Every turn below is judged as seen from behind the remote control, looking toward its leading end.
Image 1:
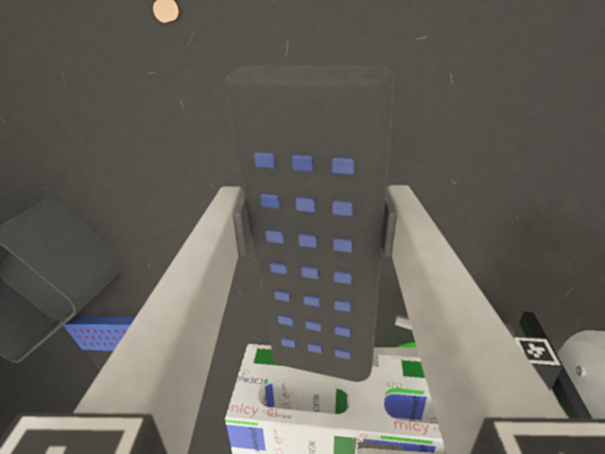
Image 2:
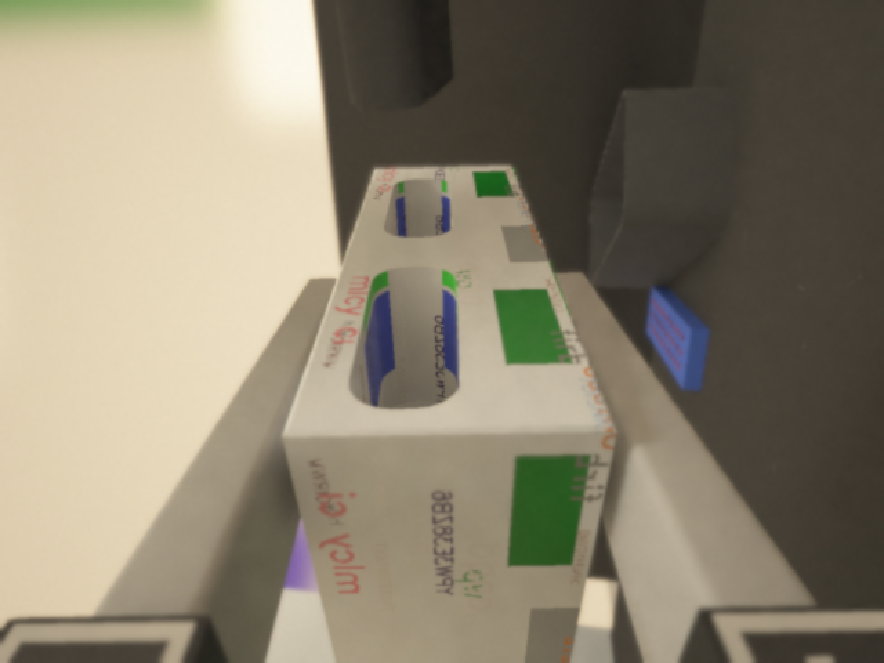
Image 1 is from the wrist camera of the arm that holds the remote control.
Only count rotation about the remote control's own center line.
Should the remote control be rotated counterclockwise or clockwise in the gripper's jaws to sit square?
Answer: Counterclockwise
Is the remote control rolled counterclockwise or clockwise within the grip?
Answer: Clockwise
